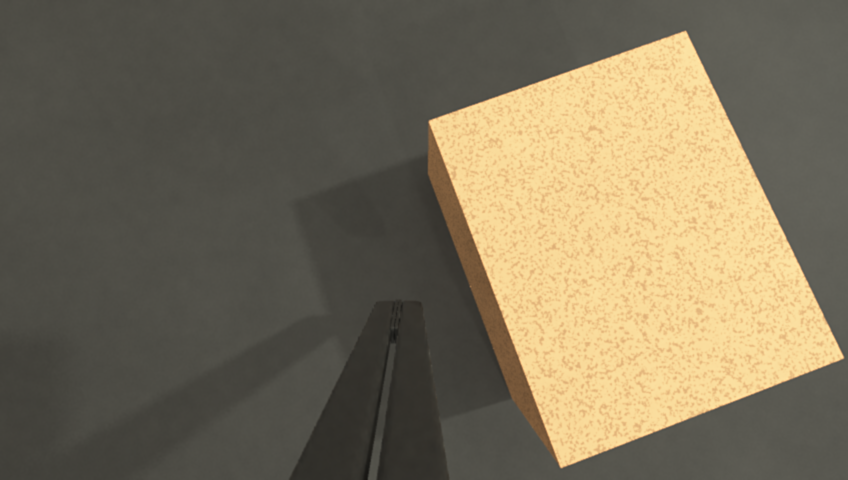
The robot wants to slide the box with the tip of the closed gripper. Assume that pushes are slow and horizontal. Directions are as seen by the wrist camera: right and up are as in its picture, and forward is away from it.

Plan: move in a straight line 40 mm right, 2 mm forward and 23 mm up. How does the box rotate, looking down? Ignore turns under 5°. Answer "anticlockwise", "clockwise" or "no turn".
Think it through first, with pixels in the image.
The push goes from (399, 306) to (528, 231).
In the image, it goes mostly right.
The center of mass is at (585, 243).
The push's line passes above the center of mass.
Pushing right, above the center of mass, turns it clockwise.
Answer: clockwise
